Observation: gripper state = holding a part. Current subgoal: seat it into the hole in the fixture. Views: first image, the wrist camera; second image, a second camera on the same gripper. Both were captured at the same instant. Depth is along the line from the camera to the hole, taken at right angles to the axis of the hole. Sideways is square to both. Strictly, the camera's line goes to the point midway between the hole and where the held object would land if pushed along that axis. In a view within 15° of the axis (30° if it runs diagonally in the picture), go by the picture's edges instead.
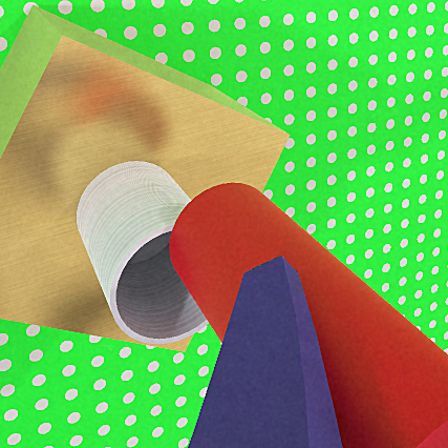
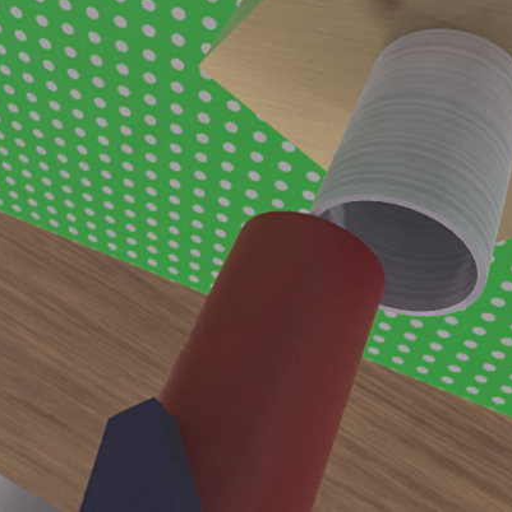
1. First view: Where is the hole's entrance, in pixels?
(175, 284)
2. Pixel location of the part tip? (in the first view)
(224, 236)
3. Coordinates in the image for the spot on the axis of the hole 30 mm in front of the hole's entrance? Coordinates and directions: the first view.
(220, 357)
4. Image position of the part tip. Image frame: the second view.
(309, 263)
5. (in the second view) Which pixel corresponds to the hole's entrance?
(389, 259)
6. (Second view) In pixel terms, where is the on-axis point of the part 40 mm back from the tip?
(228, 459)
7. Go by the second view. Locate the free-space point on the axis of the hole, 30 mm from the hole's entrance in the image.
(338, 410)
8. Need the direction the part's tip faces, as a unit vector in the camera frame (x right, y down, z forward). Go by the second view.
[0.41, -0.69, 0.60]
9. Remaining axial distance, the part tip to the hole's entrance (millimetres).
0.2 mm
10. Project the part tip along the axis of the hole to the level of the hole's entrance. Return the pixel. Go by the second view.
(309, 262)
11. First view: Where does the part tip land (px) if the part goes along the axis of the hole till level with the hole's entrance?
(224, 236)
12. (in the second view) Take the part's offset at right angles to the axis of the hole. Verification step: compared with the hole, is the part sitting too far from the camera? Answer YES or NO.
YES
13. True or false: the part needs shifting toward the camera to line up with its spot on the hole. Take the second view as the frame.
True
